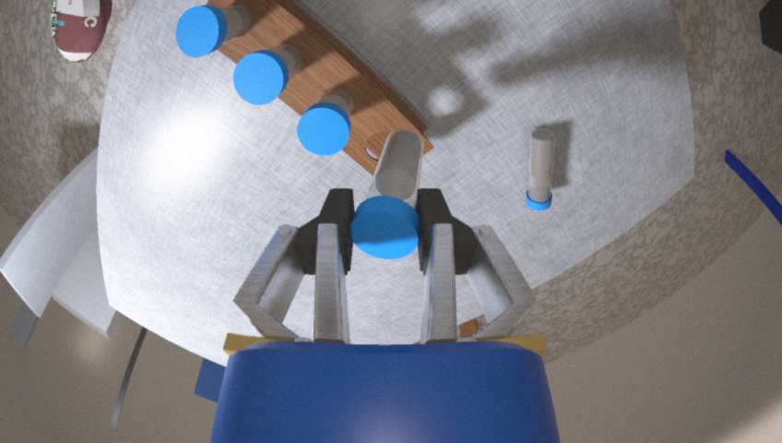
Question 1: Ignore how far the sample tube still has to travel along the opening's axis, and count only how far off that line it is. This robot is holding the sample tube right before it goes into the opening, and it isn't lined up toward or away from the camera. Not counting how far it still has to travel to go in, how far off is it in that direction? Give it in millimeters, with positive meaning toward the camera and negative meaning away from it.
+13 mm

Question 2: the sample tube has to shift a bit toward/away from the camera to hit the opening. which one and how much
away, 13 mm

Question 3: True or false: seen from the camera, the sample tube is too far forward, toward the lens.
True

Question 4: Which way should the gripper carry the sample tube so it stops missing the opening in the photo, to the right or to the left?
It should carry it to the left.

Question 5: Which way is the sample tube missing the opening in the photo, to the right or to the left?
It's missing it to the right.

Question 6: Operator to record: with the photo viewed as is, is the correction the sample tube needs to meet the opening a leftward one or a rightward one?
Leftward

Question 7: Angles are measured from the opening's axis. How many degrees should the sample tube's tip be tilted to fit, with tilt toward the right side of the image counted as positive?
-10°

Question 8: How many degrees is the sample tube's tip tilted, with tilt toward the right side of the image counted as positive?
10°

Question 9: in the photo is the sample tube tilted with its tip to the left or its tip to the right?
right
